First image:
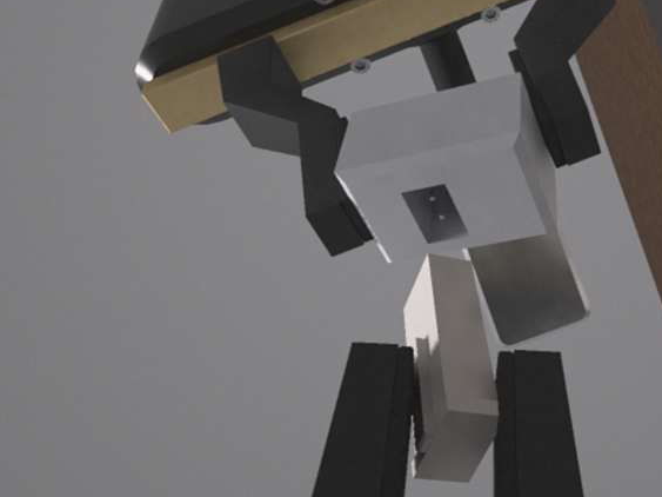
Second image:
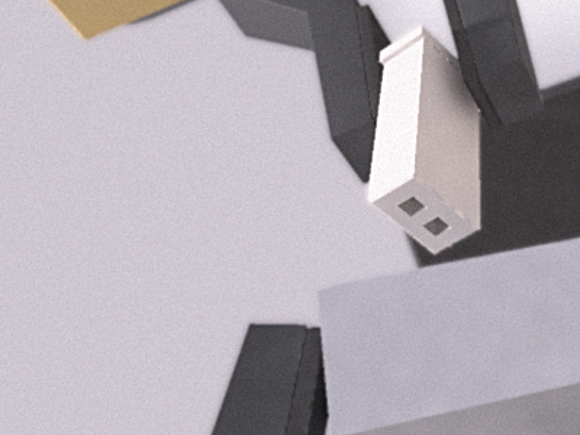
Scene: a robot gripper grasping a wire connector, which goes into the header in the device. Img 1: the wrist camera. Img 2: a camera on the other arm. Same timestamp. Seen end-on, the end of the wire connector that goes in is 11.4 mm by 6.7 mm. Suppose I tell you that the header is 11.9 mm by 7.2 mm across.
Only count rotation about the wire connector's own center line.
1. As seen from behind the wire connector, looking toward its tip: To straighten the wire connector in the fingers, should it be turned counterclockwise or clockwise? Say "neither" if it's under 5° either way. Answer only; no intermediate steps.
counterclockwise
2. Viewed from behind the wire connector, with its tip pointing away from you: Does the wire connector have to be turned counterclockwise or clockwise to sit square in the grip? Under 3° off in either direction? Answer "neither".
counterclockwise
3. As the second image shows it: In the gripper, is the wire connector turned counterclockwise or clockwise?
counterclockwise
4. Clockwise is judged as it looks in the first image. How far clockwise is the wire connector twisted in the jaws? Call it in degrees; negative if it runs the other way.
18
